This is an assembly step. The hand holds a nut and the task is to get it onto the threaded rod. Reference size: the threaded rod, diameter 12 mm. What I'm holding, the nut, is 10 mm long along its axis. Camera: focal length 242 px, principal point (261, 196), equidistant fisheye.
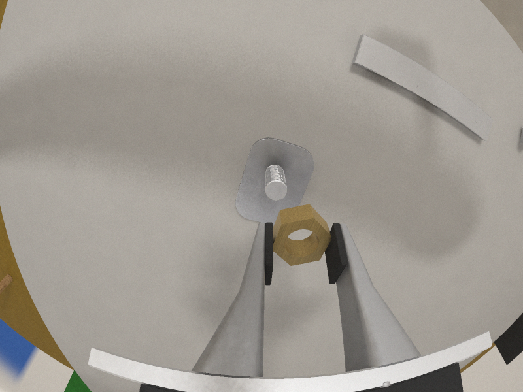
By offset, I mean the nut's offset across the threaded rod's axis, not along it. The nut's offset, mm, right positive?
8 mm
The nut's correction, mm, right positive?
-8 mm
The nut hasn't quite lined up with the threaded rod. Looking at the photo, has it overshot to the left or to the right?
It has overshot to the right.
